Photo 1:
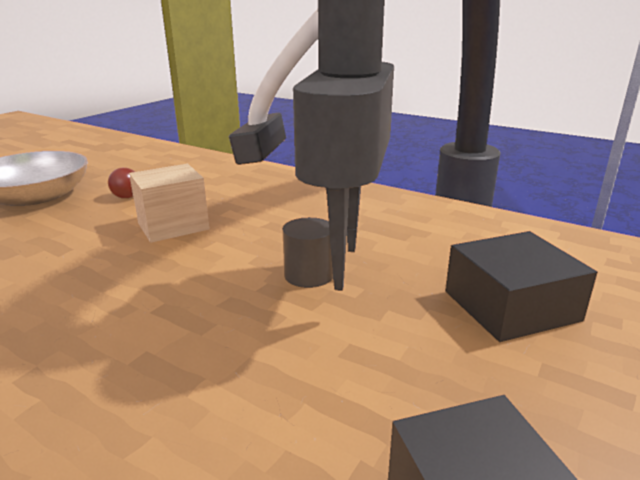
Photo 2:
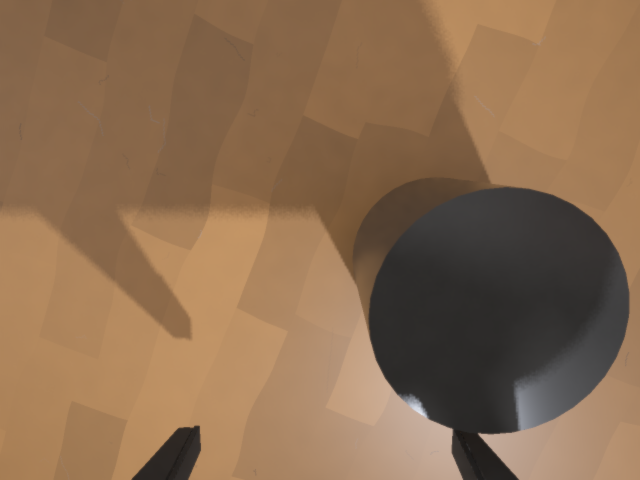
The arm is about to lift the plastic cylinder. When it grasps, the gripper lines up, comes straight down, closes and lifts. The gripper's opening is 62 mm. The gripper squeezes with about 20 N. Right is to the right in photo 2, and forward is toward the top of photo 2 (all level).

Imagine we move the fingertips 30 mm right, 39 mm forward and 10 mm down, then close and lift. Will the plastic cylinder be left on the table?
No.

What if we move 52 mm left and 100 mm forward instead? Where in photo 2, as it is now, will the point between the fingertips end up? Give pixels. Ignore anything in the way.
(76, 0)

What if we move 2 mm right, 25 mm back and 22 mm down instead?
(333, 467)
